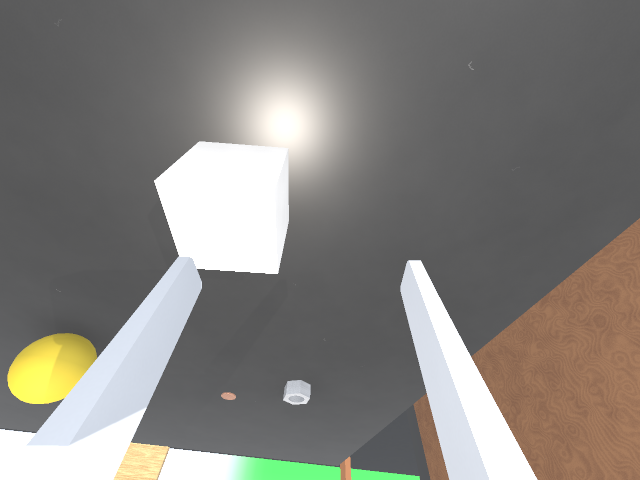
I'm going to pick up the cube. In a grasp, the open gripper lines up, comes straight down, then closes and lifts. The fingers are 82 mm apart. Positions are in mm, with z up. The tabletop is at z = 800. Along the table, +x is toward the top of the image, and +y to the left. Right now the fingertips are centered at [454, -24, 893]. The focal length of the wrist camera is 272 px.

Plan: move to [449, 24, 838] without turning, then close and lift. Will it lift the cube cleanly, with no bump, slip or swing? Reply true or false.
true

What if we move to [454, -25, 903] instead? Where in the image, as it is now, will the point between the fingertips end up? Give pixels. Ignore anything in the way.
[299, 291]

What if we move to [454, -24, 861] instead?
[305, 226]

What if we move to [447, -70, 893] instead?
[410, 286]
